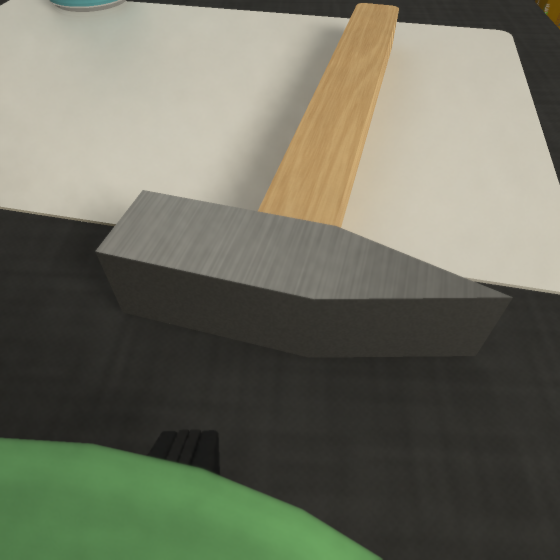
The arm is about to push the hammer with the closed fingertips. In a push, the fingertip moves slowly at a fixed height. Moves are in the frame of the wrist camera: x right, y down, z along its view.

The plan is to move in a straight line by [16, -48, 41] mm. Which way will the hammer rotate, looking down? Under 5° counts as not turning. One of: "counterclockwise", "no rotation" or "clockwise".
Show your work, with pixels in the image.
The push goes from [191, 464] to [267, 259].
In the image, it goes mostly up.
The center of mass is at [277, 251]. Projected to the push's height, it's at [277, 231].
The push's line passes through the center of mass.
Pushing up, through the center of mass, slides it with almost no turn.
Answer: no rotation
